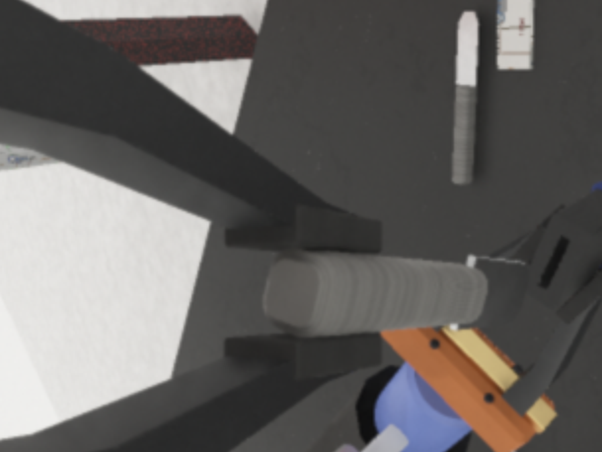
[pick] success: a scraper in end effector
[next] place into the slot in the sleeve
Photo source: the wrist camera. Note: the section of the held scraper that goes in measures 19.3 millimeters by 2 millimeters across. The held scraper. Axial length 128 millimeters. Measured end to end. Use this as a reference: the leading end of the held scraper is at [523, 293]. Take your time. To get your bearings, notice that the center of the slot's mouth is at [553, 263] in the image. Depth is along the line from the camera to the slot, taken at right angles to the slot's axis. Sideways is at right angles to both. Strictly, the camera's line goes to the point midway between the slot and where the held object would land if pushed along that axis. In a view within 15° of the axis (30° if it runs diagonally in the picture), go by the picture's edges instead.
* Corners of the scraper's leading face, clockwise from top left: [526, 278], [529, 278], [521, 308], [518, 307]
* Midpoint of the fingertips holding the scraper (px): [347, 292]
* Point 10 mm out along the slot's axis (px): [538, 273]
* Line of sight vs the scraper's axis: 17°
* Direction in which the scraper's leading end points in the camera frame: [0.50, 0.00, 0.86]
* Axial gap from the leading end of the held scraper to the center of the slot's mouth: 19 mm
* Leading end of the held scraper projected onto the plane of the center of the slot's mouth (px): [552, 273]
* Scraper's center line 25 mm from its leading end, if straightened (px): [481, 324]
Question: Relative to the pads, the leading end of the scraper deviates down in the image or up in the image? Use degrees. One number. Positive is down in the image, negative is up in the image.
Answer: 0
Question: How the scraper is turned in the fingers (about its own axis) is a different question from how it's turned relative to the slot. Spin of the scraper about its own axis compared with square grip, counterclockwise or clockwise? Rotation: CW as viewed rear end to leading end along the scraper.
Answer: Clockwise
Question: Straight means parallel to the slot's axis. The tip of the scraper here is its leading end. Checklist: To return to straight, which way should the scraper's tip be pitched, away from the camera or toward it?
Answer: The tip should be pitched 23° toward the camera.
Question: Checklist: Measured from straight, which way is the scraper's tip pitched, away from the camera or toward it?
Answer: The tip is pitched 23° away from the camera.
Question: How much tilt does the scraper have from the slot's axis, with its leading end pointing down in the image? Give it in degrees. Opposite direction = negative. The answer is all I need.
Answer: 10
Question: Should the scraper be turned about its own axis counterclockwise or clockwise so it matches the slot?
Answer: Clockwise
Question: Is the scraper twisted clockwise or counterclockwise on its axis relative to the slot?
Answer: Counterclockwise
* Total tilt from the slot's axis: 25°
